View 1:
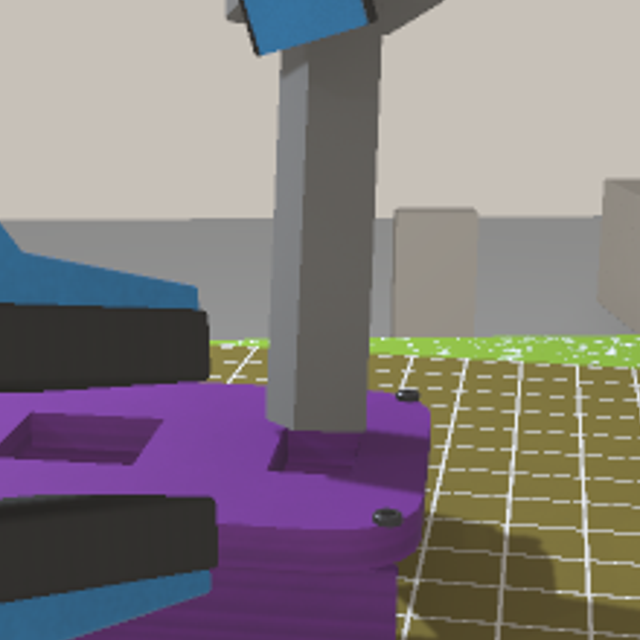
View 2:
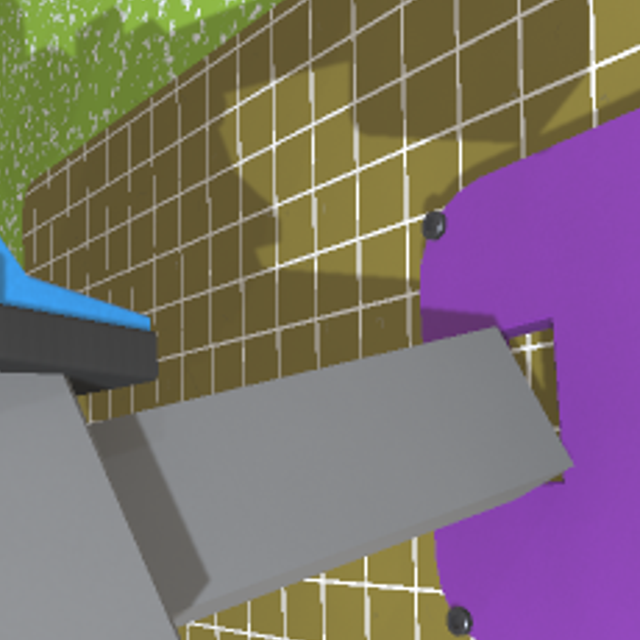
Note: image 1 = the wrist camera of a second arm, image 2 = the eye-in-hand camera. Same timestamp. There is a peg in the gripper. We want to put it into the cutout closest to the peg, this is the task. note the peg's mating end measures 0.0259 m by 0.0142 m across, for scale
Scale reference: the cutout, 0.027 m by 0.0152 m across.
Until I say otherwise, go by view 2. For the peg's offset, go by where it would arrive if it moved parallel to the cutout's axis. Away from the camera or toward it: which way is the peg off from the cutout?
toward
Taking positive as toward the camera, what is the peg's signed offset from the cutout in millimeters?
+1.3 mm
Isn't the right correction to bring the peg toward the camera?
No
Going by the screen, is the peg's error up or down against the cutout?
The error is down on the screen.
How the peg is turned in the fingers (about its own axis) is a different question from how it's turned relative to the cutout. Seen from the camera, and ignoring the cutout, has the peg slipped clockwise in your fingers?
No
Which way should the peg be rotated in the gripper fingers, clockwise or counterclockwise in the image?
Clockwise
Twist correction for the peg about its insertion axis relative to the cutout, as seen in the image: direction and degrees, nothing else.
clockwise 20°
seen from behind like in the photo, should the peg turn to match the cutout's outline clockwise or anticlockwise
clockwise
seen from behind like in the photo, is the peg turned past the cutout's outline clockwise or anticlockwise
anticlockwise
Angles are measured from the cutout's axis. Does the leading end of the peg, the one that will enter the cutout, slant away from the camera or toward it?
away
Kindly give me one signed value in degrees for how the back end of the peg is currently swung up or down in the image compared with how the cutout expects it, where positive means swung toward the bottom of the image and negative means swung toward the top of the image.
+13°
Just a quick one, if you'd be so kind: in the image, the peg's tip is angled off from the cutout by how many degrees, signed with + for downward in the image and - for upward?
-13°
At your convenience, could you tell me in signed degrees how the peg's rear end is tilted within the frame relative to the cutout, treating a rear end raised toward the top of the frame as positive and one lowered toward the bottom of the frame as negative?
-13°
